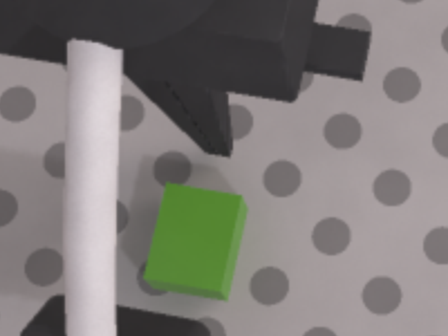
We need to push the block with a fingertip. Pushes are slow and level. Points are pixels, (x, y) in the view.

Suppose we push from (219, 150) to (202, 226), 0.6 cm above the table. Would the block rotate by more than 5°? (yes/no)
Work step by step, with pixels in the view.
In the view, it goes mostly down.
The center of mass is at (197, 242).
The push's line passes through the center of mass.
Pushing down, through the center of mass, slides it with almost no turn.
Answer: no
